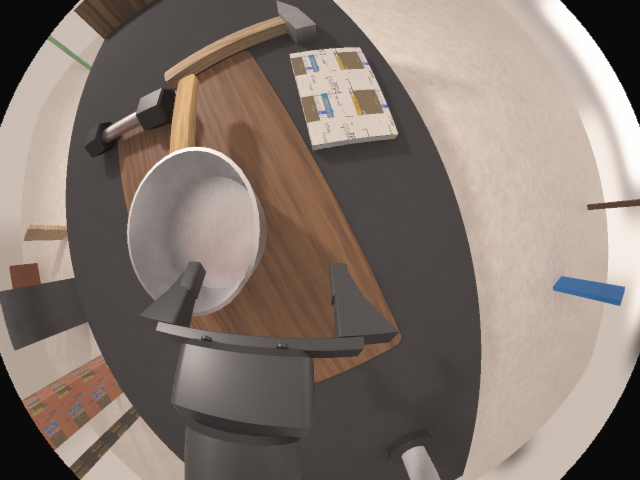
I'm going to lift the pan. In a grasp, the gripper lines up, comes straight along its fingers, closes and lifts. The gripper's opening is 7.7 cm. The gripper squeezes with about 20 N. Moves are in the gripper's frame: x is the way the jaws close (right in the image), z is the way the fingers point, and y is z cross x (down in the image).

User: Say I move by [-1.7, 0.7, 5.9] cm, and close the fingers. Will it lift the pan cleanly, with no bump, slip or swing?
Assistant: No

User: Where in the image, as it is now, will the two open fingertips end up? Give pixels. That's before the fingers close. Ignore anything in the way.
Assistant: [213, 215] and [304, 212]

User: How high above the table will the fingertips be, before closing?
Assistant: 5.1 cm

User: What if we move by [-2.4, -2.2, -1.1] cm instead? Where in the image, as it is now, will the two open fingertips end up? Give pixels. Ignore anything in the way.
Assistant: [150, 257] and [279, 261]

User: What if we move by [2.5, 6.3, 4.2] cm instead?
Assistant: [268, 272] and [351, 272]

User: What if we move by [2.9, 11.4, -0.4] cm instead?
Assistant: [276, 336] and [352, 336]

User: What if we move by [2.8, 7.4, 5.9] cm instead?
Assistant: [275, 264] and [351, 264]
